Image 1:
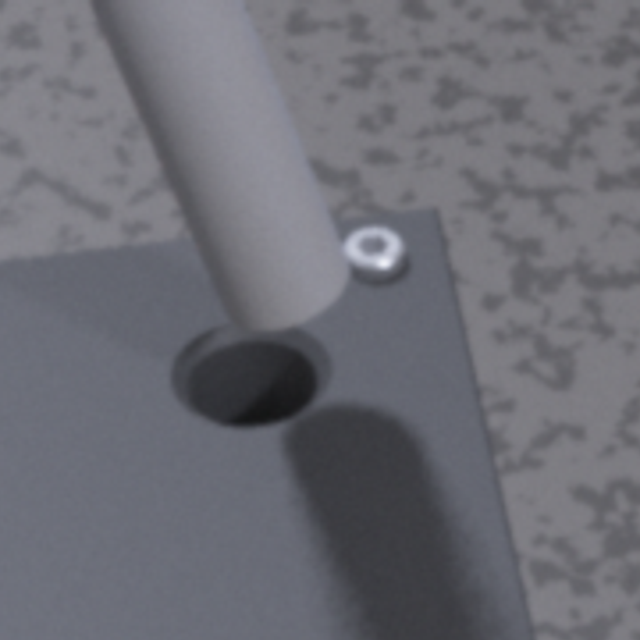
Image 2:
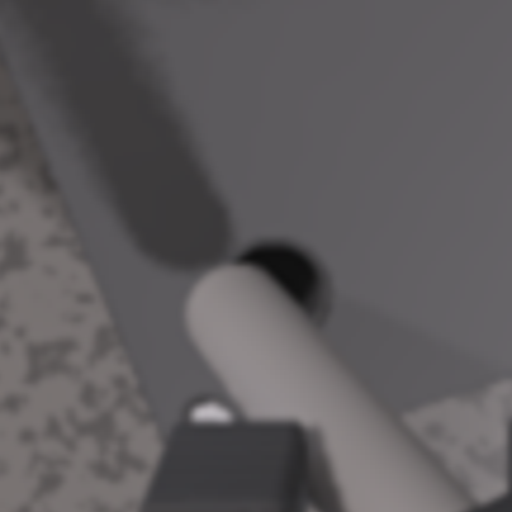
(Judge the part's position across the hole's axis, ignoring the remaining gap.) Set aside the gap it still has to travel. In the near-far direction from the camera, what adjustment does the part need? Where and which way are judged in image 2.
Move it farther from the camera.
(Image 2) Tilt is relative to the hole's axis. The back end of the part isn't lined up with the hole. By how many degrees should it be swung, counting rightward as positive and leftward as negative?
-16°
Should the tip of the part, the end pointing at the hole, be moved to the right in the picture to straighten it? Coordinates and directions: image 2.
Yes
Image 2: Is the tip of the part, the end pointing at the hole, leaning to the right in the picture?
No
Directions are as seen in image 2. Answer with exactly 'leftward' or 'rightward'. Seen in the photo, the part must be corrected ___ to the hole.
rightward
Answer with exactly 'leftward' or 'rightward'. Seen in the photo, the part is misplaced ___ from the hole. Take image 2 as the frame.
leftward
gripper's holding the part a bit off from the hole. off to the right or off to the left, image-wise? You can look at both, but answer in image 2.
to the left
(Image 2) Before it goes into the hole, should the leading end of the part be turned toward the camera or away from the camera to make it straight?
toward
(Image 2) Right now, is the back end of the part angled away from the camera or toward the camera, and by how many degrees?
Toward the camera, 2 degrees
